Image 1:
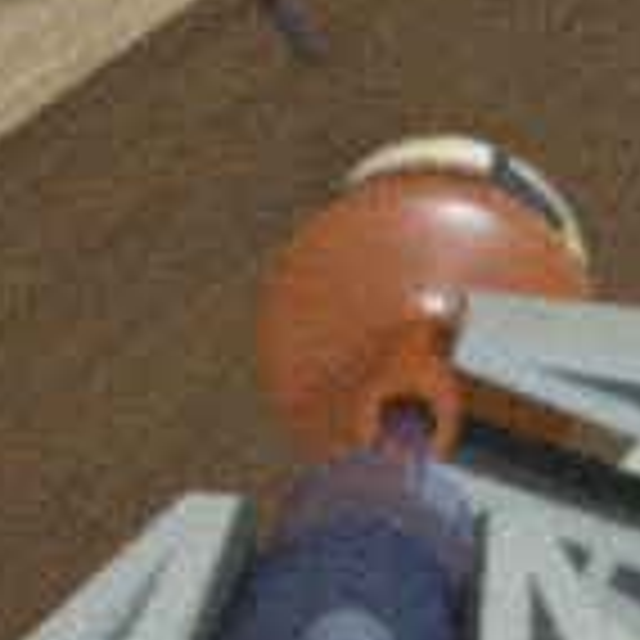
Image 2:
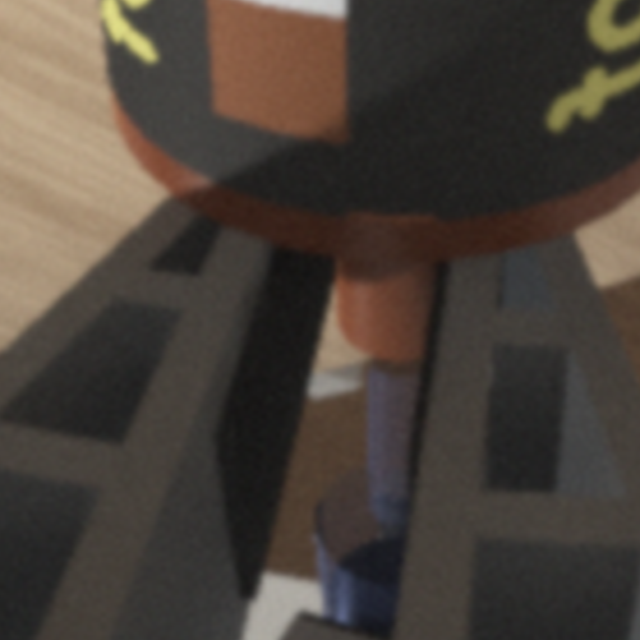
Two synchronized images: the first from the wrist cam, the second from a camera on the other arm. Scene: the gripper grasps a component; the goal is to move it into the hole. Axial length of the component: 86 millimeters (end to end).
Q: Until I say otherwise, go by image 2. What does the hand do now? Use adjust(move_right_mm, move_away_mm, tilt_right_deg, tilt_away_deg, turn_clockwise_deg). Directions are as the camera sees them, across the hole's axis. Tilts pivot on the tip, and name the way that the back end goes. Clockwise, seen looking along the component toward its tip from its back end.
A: adjust(0.0, 0.0, 0, 0, 0)

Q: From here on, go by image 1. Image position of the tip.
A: [402, 437]

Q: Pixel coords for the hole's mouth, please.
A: [406, 420]

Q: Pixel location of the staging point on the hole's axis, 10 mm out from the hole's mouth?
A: [397, 459]

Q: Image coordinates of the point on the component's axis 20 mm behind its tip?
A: [380, 525]

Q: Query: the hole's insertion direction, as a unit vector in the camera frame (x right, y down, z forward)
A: [-0.02, -0.22, 0.98]

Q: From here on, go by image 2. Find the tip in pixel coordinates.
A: [398, 356]

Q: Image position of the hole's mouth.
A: [398, 318]

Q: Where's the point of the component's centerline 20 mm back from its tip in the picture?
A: [399, 506]

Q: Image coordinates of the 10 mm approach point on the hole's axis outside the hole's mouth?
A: [399, 402]

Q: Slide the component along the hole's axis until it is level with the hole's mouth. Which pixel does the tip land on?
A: [398, 318]

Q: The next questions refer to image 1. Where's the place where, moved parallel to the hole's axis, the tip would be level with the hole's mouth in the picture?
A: [406, 420]
